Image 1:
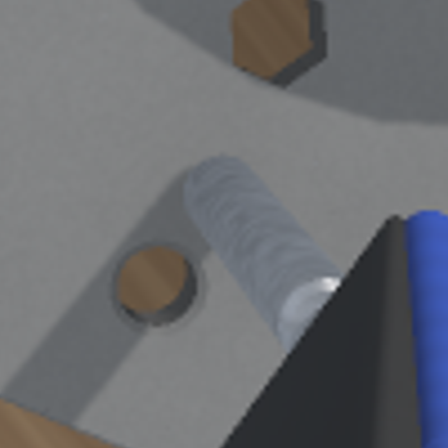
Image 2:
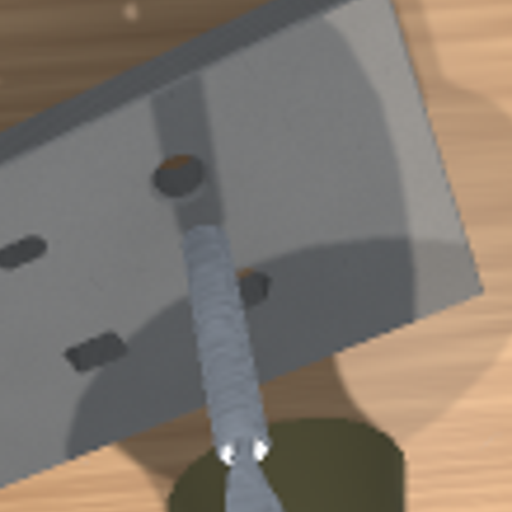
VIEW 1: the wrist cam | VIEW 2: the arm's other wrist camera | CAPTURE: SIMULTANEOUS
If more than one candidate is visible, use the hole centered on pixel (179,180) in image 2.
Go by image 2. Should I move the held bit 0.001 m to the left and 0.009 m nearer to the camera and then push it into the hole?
Not yet. Tilt the held bit's back end 2.6° to the right and 3.1° further from the camera, pivoting on its leading end. Then make that move, and slide it straight in.
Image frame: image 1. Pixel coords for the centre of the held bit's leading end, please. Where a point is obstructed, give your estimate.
(219, 191)
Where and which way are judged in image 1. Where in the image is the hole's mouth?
(159, 288)
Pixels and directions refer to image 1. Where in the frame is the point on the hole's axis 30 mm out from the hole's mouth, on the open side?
(231, 381)
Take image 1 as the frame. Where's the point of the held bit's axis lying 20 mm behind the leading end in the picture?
(273, 259)
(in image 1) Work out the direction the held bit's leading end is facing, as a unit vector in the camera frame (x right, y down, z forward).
[-0.20, -0.25, 0.95]
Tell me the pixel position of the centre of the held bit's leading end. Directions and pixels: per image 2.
(204, 240)
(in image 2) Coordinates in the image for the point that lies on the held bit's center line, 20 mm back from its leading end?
(224, 349)
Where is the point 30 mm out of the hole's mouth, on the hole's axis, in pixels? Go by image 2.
(223, 357)
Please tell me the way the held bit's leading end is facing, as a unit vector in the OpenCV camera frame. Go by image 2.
[-0.10, -0.80, 0.59]
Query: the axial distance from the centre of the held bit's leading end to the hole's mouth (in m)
0.002
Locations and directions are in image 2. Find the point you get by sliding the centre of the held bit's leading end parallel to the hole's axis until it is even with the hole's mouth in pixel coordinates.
(202, 230)
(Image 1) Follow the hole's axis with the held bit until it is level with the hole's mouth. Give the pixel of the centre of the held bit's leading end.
(215, 187)
